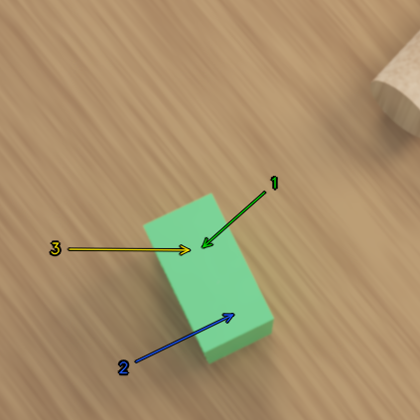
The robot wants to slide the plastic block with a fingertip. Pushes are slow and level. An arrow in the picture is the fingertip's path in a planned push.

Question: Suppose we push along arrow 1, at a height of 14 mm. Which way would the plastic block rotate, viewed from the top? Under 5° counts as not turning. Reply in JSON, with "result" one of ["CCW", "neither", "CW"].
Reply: {"result": "CCW"}
